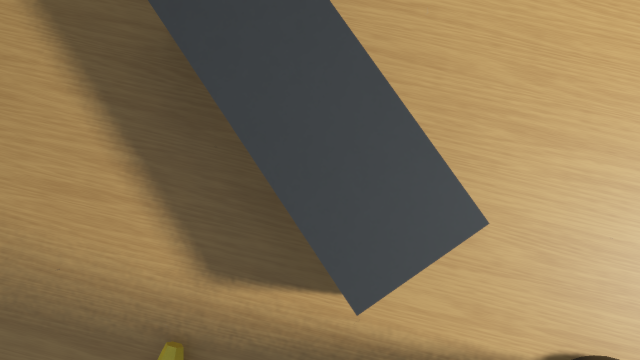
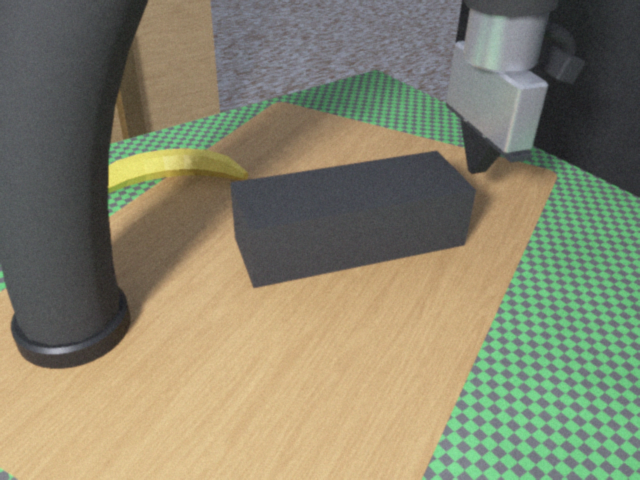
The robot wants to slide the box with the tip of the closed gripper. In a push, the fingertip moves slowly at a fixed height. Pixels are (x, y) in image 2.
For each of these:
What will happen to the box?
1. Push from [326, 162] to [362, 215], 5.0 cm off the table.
It slides along with almost no turn.
